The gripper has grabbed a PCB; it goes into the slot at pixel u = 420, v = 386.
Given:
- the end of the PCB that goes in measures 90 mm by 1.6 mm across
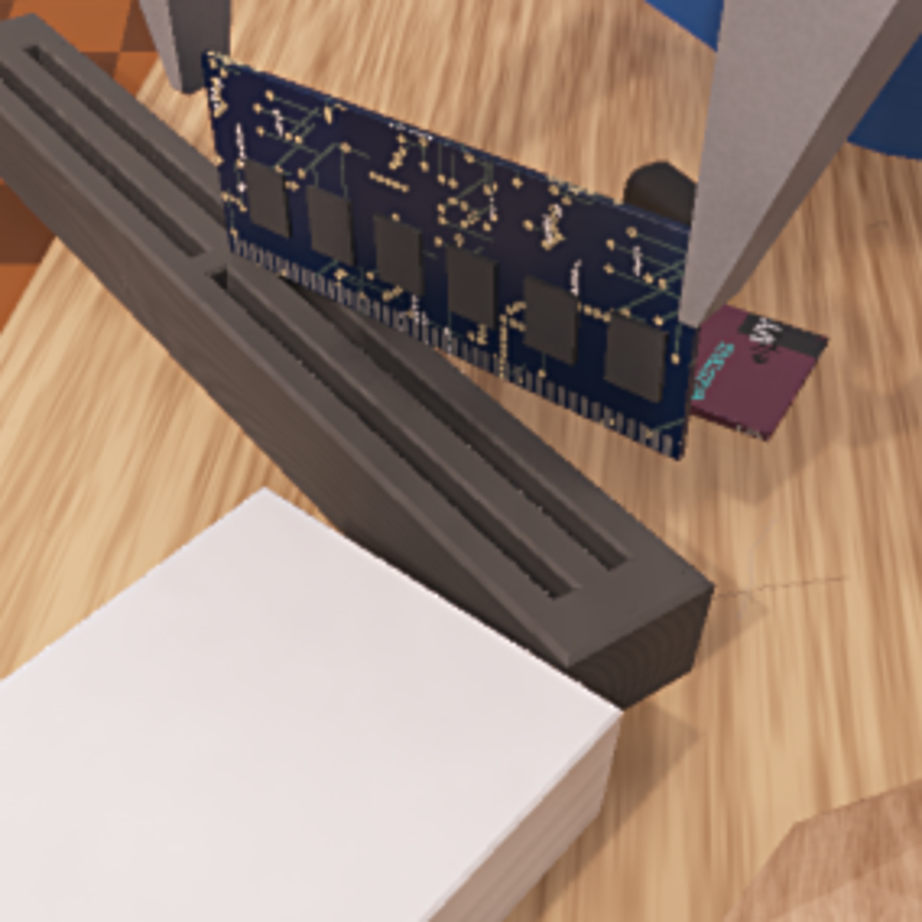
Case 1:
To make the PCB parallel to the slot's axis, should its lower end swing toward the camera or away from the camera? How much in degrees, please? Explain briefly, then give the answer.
If it were straight, the PCB would be seen about 53° from end-on
It's seen about 51° from end-on
Its upper end leans 53 - 51 = 2° toward the camera, so its lower end points away from the camera
Answer: Toward, 2 deg
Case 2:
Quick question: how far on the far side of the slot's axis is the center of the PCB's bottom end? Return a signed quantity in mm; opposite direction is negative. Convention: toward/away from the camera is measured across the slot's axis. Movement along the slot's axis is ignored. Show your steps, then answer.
Lower end at (433, 343), slot at (420, 386)
Gap along the axis ≈ 3.9 mm
Pushed straight in, it lands at (432, 363)
Its miss has a component of 24.5 px away from the camera
Scale that way ≈ 3.91 px/mm
Offset = 24.5 / 3.91 = 6.3 mm
Answer: 6.3
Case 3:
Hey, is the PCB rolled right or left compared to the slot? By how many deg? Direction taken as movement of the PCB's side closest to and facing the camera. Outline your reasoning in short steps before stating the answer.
Across its lower end, its midline runs from (242, 254) to (667, 453)
Matched to the slot, that would run from (288, 228) to (618, 490)
So it's rolled about 14° right
Answer: Right, 14 deg
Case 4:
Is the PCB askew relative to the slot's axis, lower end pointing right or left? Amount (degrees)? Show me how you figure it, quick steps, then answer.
Lower end at (433, 343)
30 mm back along its center line: (427, 182)
If it were straight, that would be at (445, 179)
The difference has a component of 17.7 px left
At about 6.92 px/mm, that's 17.7 / 6.92 = 2.6 mm
Its upper end leans asin(2.6 / 30) = 5° that way, so its lower end points right
Answer: Right, 5 deg
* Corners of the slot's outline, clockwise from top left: (258, 255), (275, 249), (627, 554), (608, 565)
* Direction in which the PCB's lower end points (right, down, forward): [0.11, 0.71, 0.69]
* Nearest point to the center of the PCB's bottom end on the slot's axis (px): (422, 367)
